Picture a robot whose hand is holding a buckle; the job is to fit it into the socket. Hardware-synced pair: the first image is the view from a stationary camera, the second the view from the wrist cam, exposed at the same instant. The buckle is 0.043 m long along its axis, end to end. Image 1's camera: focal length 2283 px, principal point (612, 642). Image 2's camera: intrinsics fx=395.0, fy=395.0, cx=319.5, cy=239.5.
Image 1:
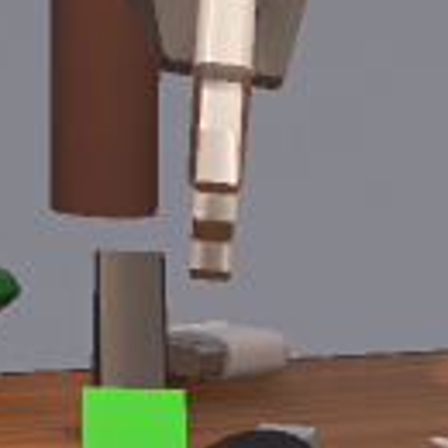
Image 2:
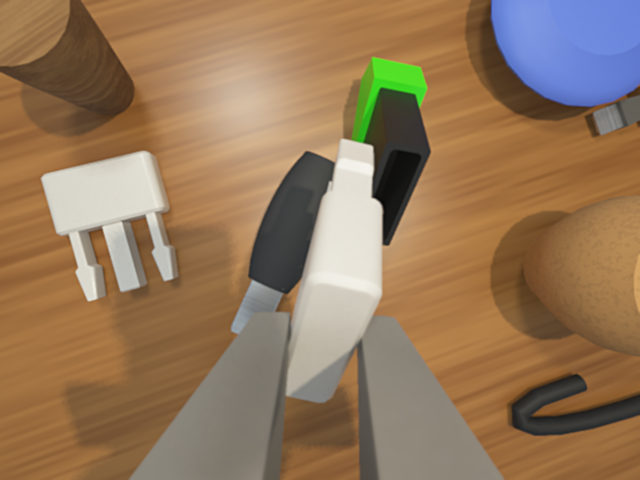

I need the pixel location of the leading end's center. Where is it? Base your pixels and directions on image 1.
(213, 232)
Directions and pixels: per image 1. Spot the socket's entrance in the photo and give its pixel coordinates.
(126, 315)
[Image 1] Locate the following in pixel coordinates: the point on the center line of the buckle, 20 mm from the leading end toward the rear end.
(218, 145)
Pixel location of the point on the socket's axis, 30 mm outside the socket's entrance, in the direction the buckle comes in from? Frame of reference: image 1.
(124, 186)
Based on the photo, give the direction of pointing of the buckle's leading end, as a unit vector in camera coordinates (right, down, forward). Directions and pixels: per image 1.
[0.04, 0.88, -0.47]
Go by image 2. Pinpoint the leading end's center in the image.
(342, 194)
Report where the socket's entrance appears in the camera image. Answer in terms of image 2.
(388, 200)
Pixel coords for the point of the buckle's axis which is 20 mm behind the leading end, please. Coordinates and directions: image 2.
(334, 252)
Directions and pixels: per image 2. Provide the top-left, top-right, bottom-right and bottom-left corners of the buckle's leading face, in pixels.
(340, 138), (373, 146), (343, 239), (315, 233)
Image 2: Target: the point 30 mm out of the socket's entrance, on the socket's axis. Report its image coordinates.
(397, 284)
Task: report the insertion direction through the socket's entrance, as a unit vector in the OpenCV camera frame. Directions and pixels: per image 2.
[0.05, -0.71, 0.70]
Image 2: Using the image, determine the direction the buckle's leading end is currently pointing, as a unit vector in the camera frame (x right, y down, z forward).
[0.12, -0.67, 0.73]
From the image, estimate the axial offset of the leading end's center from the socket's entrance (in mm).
12.4 mm
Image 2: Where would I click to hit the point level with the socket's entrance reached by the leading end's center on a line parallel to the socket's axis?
(342, 164)
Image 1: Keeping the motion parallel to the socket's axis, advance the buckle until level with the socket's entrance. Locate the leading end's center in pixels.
(215, 287)
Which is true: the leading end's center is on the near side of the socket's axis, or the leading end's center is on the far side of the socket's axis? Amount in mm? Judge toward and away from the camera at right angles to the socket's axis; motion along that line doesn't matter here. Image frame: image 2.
Near side, 13.0 mm
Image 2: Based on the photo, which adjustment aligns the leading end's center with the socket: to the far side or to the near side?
Far side
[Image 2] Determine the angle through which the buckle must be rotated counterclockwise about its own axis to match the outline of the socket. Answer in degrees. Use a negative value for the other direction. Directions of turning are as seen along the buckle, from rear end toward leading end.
+1
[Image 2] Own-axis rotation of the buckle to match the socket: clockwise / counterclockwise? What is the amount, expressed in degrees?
Counterclockwise, 1°
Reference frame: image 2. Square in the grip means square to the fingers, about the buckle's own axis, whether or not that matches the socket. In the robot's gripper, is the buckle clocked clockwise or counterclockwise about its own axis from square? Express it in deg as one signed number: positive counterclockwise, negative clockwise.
-10
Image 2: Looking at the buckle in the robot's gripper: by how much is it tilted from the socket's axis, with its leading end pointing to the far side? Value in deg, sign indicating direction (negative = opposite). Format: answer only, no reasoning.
+3
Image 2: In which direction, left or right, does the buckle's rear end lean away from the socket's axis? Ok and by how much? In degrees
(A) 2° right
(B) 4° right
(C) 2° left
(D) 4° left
D
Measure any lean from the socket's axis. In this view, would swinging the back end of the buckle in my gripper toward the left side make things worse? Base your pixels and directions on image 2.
Yes
